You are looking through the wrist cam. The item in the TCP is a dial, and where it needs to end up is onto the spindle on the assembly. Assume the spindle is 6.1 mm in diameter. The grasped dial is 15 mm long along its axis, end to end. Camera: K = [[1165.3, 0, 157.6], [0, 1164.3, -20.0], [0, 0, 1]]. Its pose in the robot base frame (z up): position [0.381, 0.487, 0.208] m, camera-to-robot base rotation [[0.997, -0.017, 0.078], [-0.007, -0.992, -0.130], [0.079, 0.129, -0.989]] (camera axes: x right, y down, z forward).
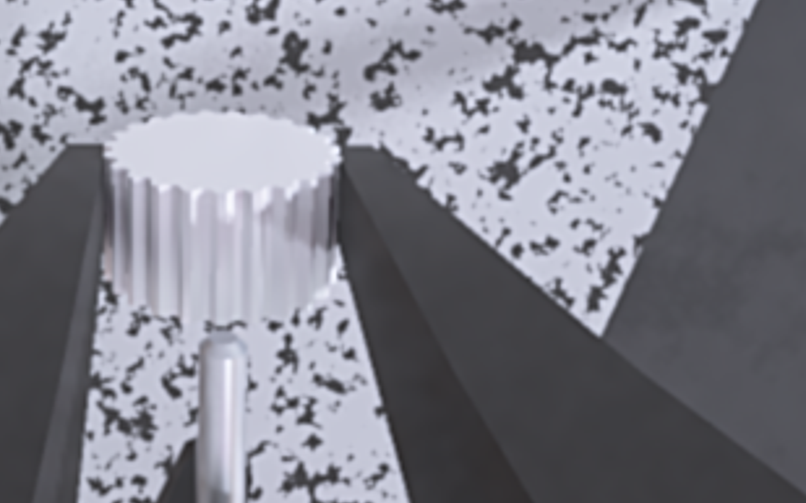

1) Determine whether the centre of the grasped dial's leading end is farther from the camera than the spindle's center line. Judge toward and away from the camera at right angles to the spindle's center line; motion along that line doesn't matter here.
No
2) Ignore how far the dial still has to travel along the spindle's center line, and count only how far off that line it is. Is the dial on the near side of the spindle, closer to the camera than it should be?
Yes
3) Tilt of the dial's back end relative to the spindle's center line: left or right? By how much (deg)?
0.0 degrees
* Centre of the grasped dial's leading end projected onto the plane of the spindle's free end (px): (218, 349)
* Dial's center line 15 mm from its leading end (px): (220, 150)
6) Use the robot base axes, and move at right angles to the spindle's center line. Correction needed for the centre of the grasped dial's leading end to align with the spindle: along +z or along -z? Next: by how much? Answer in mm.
-z, 2.8 mm
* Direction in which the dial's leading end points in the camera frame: [0.00, 0.98, 0.21]
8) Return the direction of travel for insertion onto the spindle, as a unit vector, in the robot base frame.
[0.00, -1.00, -0.08]
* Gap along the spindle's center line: 10.5 mm
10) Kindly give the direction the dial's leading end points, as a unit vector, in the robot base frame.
[0.00, -1.00, -0.08]
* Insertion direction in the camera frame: [0.00, 0.98, 0.21]
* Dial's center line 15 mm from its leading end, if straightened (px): (220, 150)
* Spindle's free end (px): (223, 337)
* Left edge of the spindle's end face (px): (208, 336)
